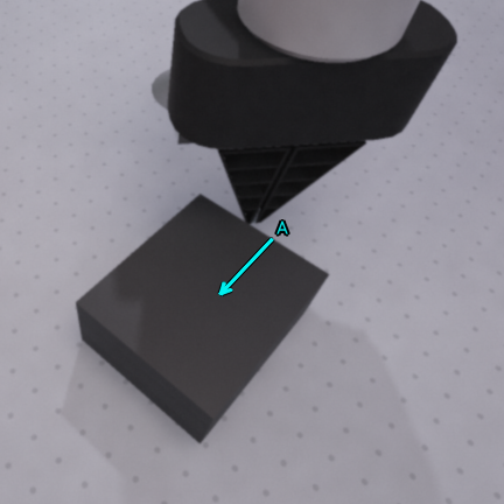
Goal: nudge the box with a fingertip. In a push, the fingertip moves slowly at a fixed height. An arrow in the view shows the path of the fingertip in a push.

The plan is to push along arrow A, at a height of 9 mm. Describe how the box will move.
It slides along with almost no turn.
